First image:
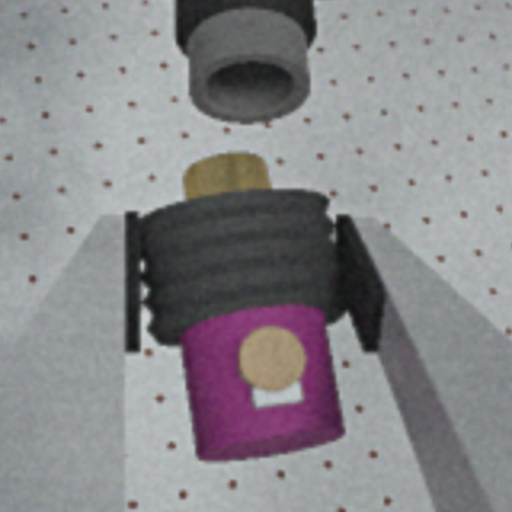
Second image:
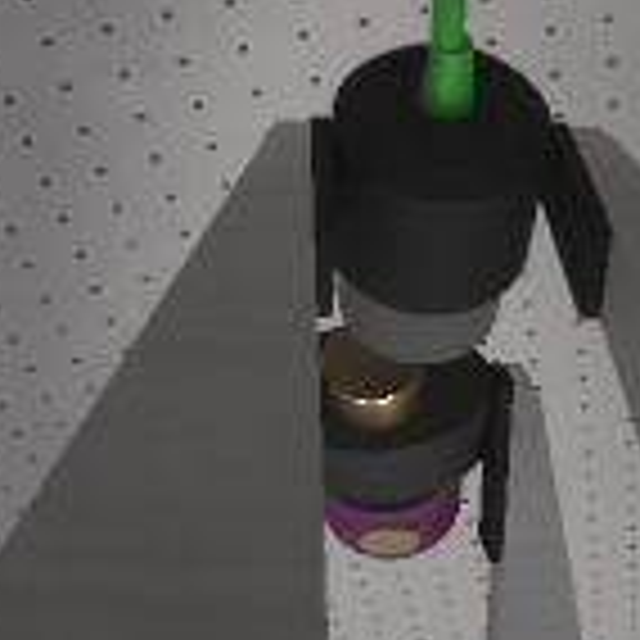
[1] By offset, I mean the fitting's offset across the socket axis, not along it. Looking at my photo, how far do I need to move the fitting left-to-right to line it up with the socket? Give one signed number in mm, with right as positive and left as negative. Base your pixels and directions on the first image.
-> +4 mm
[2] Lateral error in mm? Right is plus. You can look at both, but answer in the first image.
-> -4 mm
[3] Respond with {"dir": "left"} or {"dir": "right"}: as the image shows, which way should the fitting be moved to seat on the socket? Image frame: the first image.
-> {"dir": "right"}
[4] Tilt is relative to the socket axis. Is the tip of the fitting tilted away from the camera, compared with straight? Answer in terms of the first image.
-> No
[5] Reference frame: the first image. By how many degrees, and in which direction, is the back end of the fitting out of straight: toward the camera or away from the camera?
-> 8°, away from the camera
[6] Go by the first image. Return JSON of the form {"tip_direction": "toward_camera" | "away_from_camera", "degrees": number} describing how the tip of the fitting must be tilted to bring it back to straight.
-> {"tip_direction": "away_from_camera", "degrees": 8}
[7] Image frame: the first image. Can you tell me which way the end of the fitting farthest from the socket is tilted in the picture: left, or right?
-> Right
